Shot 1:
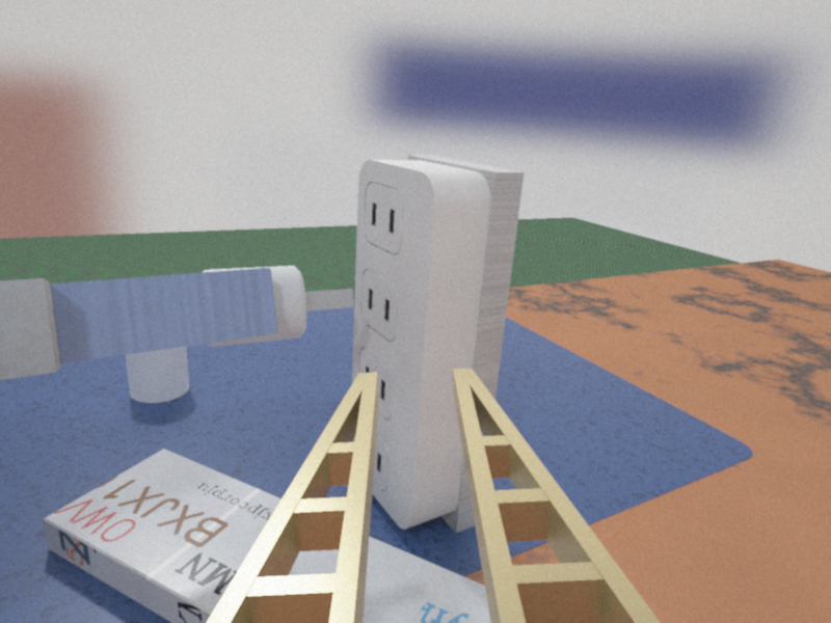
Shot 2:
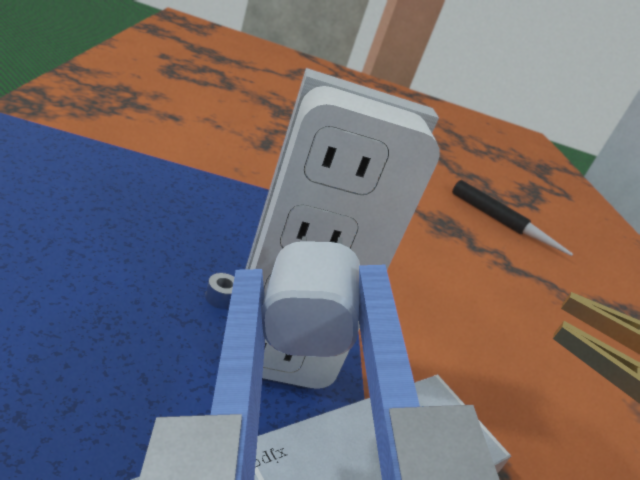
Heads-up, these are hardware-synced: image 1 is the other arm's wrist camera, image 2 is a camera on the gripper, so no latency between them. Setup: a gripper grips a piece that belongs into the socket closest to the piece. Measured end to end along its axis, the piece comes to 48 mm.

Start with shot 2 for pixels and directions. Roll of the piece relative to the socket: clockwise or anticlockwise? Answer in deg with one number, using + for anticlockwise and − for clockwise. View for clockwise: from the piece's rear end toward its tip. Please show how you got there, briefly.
Across its tip, its midline runs from (303, 243) to (342, 244)
Matched to the socket, that would run from (303, 237) to (341, 250)
So it's rolled about 19° anticlockwise
Final answer: 19
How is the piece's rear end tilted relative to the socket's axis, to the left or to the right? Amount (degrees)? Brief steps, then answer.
Tip at (322, 243)
30 mm back along its center line: (314, 292)
If it were straight, that would be at (326, 295)
The difference has a component of 11.2 px to the left
At about 3.21 px/mm, that's 11.2 / 3.21 = 3.5 mm
Its rear end leans asin(3.5 / 30) = 7° that way, so its tip points to the right
Final answer: 7° left
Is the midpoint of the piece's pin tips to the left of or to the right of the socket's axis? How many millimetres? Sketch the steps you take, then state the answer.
Tip at (322, 243), socket at (318, 235)
Gap along the axis ≈ 12.3 mm
Pushed straight in, it lands at (321, 226)
Its miss has a component of 3.2 px to the right
Scale that way ≈ 2.63 px/mm
Offset = 3.2 / 2.63 = 1.2 mm
Final answer: 1.2 mm right
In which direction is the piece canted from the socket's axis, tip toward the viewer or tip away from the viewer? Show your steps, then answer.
If it were straight, the piece would be seen about 33° from end-on
It's seen about 30° from end-on
Its rear end leans 33 - 30 = 3° toward the viewer, so its tip points away from the viewer
Final answer: away
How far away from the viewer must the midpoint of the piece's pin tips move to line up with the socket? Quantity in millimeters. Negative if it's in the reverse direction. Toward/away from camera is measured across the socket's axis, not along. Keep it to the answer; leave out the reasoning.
3.7
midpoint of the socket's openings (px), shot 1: (378, 304)
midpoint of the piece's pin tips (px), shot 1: (347, 298)
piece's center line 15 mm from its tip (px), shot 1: (304, 301)
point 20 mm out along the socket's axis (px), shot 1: (327, 311)
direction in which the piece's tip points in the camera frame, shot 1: [0.91, -0.08, 0.41]
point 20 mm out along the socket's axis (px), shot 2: (320, 264)
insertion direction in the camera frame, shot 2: [-0.03, -0.53, 0.85]
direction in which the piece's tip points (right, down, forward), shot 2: [0.09, -0.49, 0.87]
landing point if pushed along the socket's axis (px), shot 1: (378, 294)
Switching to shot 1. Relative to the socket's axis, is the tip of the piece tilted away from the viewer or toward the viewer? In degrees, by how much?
7° toward
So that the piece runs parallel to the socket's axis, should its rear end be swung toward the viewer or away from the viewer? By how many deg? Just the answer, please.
7° toward
